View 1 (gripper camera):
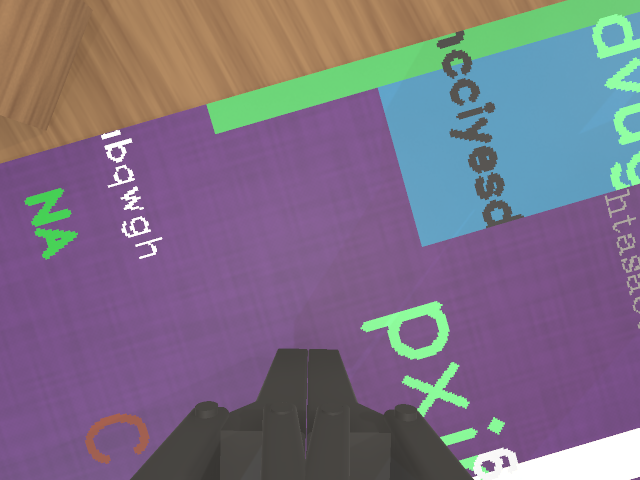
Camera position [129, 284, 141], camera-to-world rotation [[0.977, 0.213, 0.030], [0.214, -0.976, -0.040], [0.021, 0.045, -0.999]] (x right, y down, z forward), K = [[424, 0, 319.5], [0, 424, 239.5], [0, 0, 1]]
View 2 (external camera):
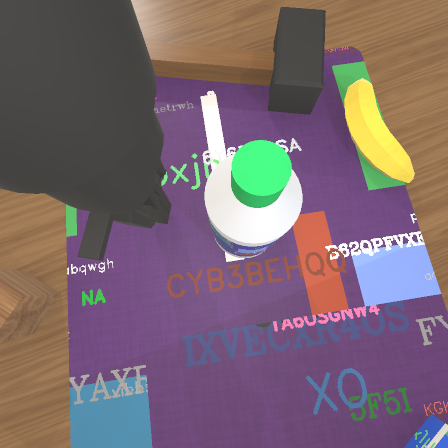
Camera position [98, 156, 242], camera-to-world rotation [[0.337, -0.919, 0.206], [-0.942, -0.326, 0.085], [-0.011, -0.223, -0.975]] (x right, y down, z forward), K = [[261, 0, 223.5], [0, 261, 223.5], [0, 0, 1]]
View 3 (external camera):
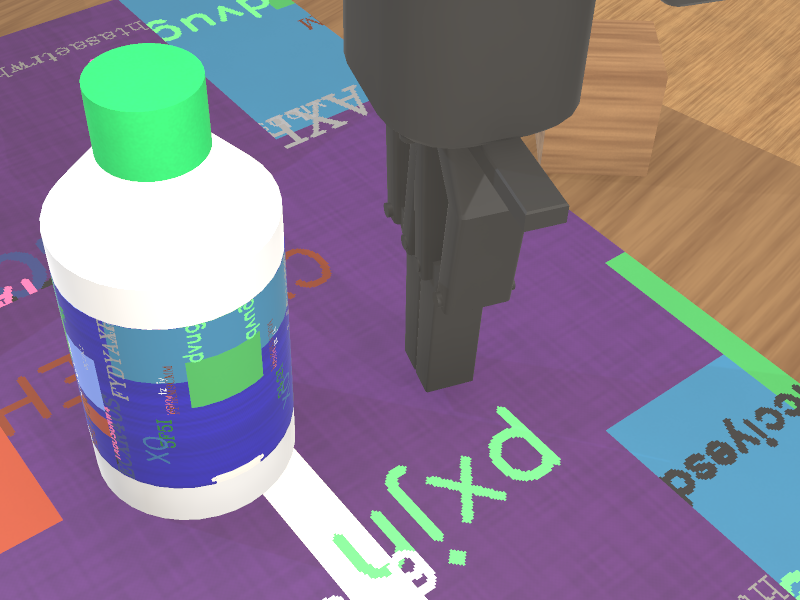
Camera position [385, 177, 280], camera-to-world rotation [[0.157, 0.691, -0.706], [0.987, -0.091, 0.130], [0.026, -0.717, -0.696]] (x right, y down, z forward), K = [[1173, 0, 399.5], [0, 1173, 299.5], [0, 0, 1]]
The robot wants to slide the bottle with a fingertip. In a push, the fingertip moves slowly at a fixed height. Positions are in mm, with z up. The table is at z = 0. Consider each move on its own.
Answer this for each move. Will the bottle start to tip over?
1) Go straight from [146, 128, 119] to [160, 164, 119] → Yes
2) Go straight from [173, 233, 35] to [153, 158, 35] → No
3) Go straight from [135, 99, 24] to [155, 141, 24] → No
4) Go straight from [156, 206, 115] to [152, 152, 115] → Yes
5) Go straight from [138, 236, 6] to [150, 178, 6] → No
